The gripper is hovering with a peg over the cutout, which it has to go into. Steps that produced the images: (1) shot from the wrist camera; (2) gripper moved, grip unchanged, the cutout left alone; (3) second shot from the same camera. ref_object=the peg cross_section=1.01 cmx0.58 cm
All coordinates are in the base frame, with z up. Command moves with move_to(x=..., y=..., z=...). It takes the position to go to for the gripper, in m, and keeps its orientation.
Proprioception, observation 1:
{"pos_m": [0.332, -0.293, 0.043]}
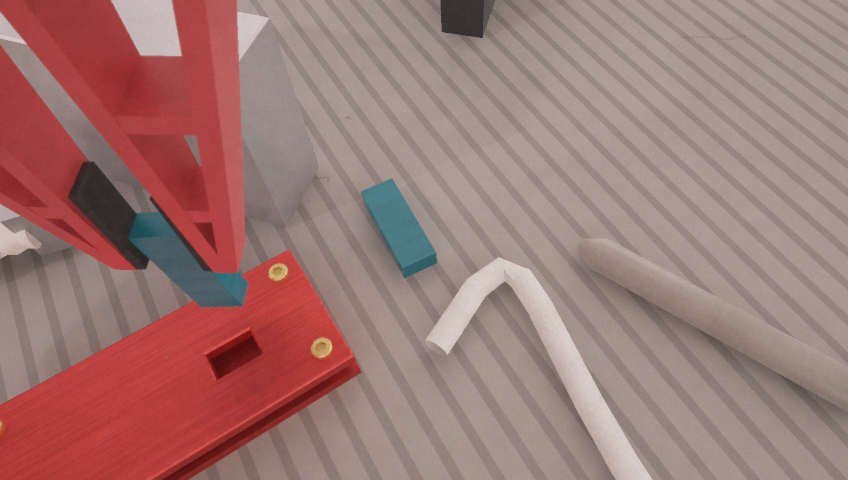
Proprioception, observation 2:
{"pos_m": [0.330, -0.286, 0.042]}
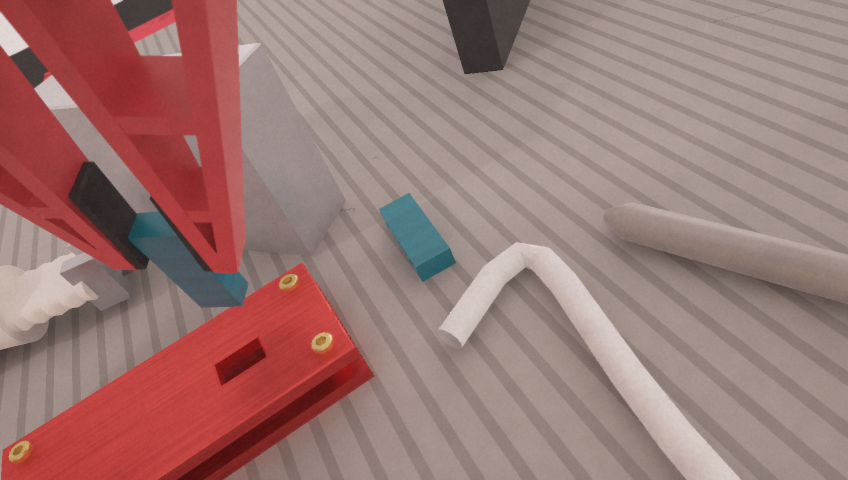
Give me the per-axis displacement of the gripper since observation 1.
[-0.002, 0.007, -0.001]
